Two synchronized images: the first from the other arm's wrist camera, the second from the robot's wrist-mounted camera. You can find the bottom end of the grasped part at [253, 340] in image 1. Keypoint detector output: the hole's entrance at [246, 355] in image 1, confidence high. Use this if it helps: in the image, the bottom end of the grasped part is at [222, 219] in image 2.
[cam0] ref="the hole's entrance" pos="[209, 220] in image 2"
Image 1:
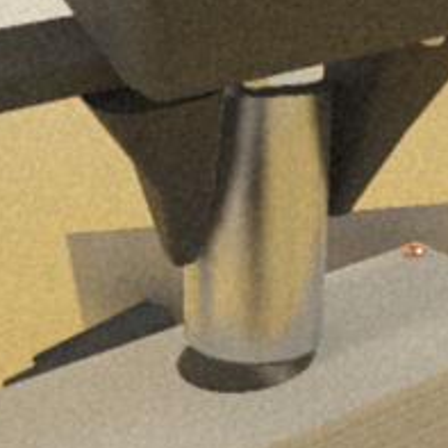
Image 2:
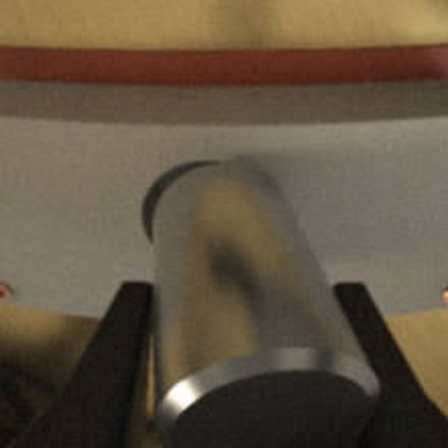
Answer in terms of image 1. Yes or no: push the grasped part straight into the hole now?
No. Swing the grasped part's rear end 7.8° to the left and 3.1° nearer to the camera, pivoting on its tip. Move the grasped part 2 mm to the left and 3 mm nearer to the camera. Then slide it straight in.
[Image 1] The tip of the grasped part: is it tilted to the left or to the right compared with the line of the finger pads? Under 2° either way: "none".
Left
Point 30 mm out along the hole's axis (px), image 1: [228, 229]
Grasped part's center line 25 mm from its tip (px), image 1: [255, 233]
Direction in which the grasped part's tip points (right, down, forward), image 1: [-0.01, 0.95, 0.31]
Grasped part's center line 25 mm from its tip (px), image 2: [238, 288]
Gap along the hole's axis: 2 mm
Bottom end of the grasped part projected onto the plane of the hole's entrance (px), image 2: [223, 215]
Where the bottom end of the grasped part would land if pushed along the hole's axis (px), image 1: [254, 348]
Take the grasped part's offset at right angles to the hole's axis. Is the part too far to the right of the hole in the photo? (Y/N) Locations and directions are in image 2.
Y
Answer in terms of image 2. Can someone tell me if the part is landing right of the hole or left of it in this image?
It's landing right of it.
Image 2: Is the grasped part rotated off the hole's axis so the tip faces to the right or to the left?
Left
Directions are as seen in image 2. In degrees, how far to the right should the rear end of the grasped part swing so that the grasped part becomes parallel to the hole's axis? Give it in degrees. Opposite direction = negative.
-8.3
